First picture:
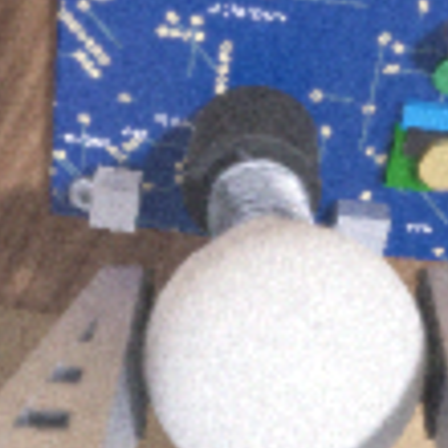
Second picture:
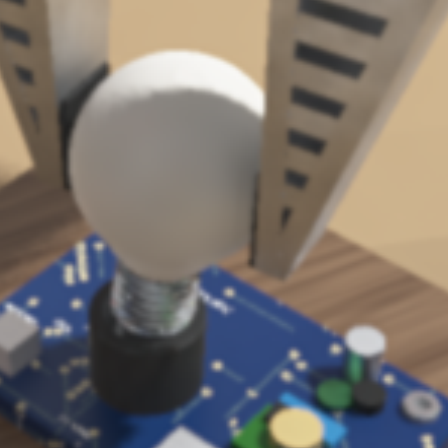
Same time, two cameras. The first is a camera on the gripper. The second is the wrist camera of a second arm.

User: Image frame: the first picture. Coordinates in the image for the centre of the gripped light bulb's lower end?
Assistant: (256, 198)

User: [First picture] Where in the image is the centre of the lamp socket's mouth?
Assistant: (251, 195)

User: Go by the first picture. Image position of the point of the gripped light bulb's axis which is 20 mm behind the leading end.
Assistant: (275, 307)

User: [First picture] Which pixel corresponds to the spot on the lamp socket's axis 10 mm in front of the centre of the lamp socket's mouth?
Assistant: (248, 244)

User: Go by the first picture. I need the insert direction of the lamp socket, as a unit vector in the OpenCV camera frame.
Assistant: [0.00, -0.37, 0.93]

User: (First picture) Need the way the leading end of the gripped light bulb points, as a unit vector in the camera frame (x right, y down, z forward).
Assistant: [-0.12, -0.38, 0.92]

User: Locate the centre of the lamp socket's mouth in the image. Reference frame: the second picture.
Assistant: (147, 309)

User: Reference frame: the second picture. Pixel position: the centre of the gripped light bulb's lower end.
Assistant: (152, 307)

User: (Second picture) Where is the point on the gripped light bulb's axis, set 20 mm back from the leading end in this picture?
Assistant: (169, 205)

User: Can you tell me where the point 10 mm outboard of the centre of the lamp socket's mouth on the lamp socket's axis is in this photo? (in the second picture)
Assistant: (148, 257)

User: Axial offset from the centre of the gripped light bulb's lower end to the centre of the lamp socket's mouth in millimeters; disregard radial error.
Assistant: 0.8 mm

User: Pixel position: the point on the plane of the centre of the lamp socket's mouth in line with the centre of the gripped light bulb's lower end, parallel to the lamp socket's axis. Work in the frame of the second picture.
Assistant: (152, 311)

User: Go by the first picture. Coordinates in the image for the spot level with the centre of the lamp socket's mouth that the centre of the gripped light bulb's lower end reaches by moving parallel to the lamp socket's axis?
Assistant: (257, 195)

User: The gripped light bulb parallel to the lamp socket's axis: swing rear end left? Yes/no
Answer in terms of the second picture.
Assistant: yes

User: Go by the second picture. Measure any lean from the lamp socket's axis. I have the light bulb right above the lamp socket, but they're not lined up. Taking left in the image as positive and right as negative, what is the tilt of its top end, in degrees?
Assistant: -6°

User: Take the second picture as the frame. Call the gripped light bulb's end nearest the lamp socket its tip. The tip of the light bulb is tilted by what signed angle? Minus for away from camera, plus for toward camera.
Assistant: -4°

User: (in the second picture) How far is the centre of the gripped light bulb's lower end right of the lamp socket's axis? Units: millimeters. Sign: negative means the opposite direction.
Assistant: 0.6
